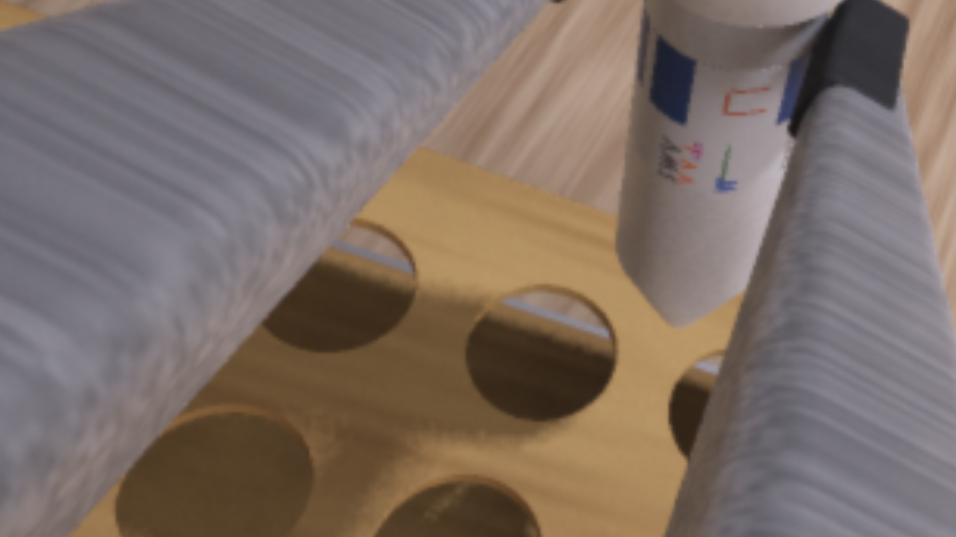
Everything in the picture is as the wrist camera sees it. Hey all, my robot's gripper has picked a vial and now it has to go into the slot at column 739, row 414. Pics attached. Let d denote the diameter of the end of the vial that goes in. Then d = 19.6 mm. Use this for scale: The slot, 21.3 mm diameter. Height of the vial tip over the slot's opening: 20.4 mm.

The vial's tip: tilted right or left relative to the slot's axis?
Right
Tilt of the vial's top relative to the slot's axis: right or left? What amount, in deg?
Left, 9 deg
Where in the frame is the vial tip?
(679, 312)
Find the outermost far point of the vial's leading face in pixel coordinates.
(688, 299)
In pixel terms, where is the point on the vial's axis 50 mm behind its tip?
(724, 76)
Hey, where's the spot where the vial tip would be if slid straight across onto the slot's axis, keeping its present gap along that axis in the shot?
(780, 350)
